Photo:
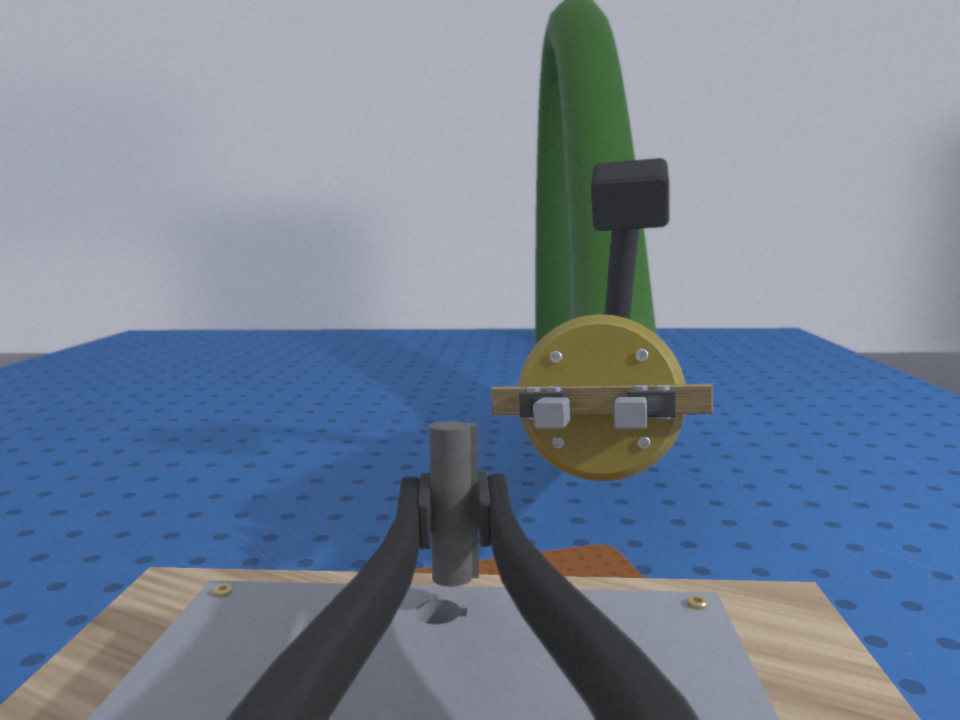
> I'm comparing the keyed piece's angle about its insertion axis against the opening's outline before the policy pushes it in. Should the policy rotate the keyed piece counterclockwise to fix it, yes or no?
No.

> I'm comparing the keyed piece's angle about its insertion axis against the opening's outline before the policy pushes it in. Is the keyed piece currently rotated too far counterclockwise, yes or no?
Yes.

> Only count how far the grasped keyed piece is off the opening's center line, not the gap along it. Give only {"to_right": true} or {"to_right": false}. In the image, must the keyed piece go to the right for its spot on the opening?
{"to_right": false}

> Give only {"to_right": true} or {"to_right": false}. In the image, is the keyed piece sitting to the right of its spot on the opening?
{"to_right": true}

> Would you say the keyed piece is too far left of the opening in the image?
No

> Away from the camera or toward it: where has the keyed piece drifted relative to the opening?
Away from it

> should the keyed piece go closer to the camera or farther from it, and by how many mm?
closer to the camera, 2.7 mm

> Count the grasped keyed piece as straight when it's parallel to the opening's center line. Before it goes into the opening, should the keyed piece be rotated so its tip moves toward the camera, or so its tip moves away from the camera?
It should be rotated so its tip moves away from the camera.

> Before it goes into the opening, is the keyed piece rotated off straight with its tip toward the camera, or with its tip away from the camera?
It's rotated with its tip toward the camera.

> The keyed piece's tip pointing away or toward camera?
toward
